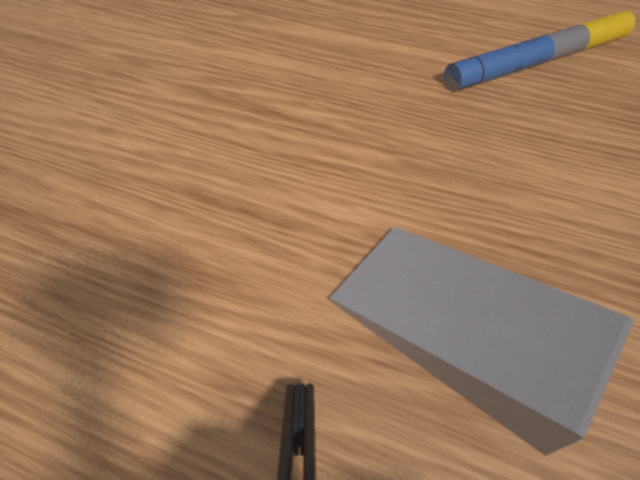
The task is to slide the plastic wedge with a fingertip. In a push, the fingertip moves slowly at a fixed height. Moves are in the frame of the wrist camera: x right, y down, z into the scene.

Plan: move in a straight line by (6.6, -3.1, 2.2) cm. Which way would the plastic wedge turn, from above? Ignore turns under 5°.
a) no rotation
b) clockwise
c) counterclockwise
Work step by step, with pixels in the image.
The push goes from (300, 397) to (470, 298).
In the image, it goes mostly right.
The center of mass is at (492, 333).
The push's line passes above the center of mass.
Pushing right, above the center of mass, turns it clockwise.
Answer: b

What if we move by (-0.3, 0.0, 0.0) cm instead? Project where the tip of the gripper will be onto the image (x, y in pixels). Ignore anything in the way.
(290, 397)

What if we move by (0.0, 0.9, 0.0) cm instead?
(300, 422)
